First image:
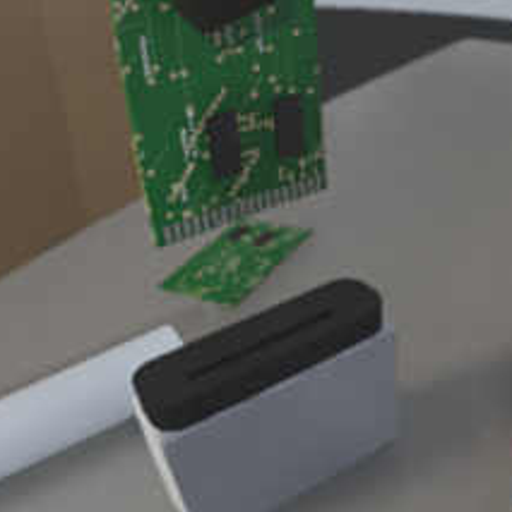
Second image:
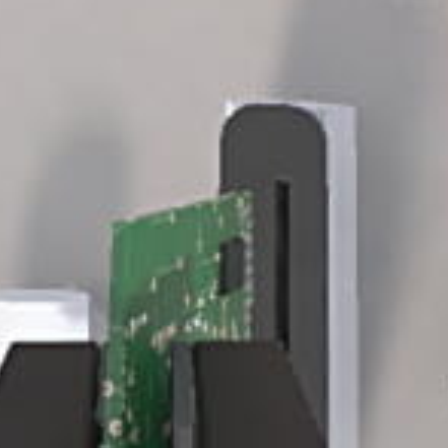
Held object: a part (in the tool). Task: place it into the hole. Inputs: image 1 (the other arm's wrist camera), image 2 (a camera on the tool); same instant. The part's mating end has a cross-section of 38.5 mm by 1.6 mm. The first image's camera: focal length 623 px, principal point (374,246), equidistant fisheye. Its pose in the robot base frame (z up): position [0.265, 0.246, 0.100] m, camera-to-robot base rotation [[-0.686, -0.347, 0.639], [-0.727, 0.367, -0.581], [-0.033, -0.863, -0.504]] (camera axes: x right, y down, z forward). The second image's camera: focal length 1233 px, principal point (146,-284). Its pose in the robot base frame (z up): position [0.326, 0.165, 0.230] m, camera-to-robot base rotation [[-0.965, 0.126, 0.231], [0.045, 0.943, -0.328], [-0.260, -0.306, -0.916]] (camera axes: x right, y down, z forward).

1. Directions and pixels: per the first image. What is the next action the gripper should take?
It's lined up and straight, so push it straight in.
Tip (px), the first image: (245,215)
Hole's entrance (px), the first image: (265,341)
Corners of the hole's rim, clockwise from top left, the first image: (187,373), (333,306), (338,310), (191,378)
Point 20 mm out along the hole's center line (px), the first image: (253,266)
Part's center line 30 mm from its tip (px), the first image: (226,69)
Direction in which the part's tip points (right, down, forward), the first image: [0.03, 0.86, 0.50]
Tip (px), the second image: (244,341)
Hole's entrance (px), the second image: (282,309)
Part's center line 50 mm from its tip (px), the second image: (152,418)
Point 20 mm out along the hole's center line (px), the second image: (260,327)
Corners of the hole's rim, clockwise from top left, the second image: (276,180), (289,181), (288,447), (274,445)
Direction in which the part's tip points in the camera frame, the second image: [0.26, 0.31, 0.92]
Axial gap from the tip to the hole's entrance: 32 mm
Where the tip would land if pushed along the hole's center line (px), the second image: (281,309)
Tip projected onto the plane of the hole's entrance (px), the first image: (265,341)
